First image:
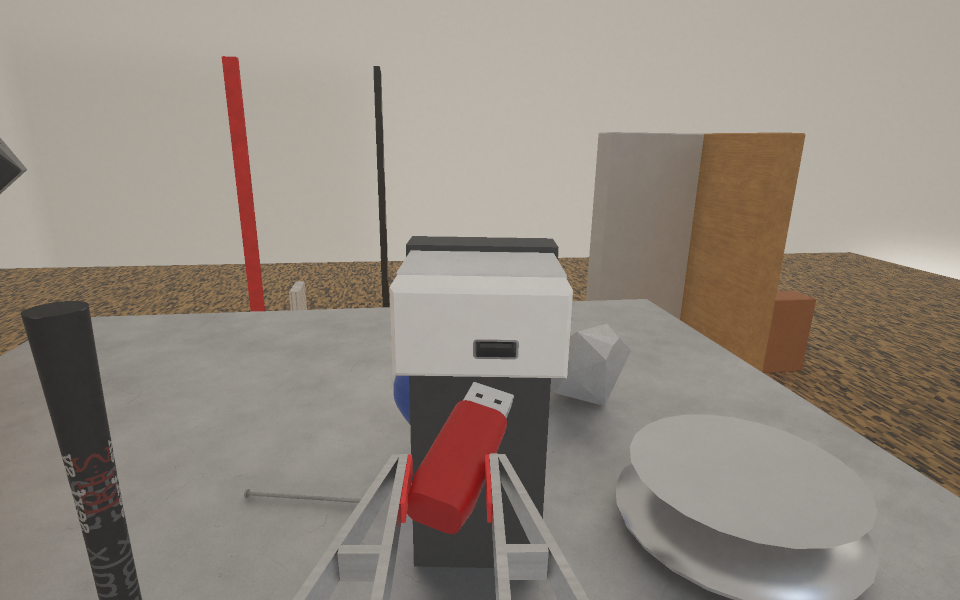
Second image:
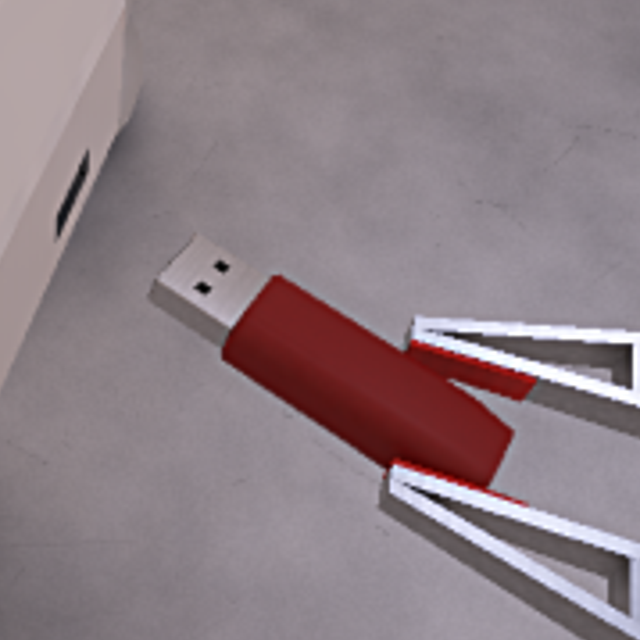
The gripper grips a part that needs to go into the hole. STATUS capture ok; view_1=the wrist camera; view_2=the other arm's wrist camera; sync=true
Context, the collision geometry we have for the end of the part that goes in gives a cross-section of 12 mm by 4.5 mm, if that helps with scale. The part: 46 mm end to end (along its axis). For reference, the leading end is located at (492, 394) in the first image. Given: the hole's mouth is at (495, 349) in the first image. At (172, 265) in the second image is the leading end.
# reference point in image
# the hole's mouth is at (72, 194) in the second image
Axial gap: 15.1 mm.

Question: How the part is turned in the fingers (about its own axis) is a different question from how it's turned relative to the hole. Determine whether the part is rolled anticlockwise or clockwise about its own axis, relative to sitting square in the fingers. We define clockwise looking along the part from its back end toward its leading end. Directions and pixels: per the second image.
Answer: clockwise
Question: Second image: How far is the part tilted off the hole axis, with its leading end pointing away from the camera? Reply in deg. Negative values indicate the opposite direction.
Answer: 5
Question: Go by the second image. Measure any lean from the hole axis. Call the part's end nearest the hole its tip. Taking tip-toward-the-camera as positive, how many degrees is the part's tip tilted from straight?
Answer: -5 degrees
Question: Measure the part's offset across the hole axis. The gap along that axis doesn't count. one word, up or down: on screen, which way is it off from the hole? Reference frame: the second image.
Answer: down
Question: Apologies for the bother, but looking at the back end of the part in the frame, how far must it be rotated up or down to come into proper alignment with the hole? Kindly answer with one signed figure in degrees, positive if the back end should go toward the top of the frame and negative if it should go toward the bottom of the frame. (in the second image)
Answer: +16°
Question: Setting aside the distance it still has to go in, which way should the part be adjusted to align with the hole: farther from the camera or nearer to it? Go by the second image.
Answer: Nearer
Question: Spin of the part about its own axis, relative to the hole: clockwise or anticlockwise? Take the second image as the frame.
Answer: clockwise
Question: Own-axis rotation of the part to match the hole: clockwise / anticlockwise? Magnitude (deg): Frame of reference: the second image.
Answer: anticlockwise, 11 deg
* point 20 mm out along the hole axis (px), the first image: (497, 377)
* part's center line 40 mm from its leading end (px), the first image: (444, 491)
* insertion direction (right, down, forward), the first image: [0.01, -0.29, 0.96]
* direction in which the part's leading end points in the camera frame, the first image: [0.28, -0.37, 0.89]
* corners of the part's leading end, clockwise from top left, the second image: (197, 231), (188, 253), (145, 300), (154, 278)
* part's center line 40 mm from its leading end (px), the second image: (442, 440)
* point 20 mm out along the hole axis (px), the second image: (215, 236)
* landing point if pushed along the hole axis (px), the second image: (68, 233)
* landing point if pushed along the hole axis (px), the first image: (491, 372)
